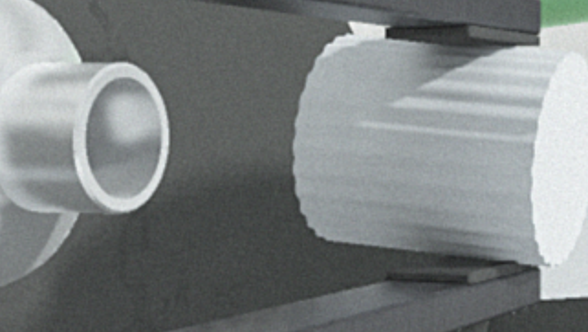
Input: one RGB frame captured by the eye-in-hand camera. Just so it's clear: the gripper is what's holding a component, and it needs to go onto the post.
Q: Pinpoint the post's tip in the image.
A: (125, 138)
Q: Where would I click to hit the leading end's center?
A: (342, 137)
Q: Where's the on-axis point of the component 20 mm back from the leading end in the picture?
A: (481, 151)
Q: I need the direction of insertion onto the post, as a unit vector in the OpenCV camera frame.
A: [-0.96, 0.00, 0.29]
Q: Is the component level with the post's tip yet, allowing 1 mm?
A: No
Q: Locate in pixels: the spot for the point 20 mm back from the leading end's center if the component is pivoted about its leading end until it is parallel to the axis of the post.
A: (479, 138)
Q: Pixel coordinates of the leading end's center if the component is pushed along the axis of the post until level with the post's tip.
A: (106, 135)
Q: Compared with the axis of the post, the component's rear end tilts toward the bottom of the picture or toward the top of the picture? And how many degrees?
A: 4.7° down
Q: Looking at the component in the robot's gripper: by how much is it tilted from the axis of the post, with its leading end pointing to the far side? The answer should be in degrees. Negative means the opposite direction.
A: -2.0
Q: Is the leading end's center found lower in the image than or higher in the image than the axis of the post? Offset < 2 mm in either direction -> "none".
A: none
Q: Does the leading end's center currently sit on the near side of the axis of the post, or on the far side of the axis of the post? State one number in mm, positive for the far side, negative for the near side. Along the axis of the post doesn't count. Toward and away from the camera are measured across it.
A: -4
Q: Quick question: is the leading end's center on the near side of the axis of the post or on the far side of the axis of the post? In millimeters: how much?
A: 4 mm to the near side
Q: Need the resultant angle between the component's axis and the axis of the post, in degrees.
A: 5.1
